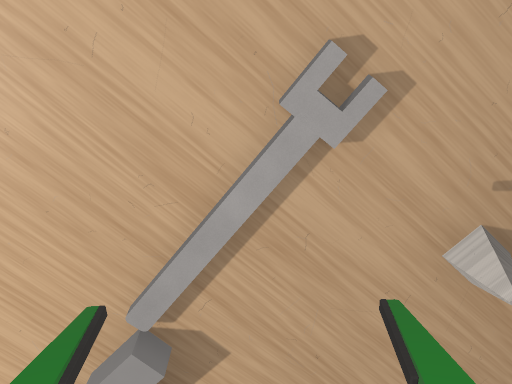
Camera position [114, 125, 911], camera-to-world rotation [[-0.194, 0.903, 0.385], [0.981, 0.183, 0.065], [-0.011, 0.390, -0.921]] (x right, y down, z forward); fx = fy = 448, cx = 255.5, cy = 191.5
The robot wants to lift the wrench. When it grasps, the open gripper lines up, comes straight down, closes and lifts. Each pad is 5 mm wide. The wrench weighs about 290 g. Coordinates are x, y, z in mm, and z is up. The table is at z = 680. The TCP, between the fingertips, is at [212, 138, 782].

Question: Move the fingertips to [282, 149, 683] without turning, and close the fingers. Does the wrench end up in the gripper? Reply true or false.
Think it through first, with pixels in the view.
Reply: Open fingertips: [168, 302] and [323, 298]
Their height above the table: 3 mm
Way in: a finger hits the wrench at [165, 306].
Answer: false
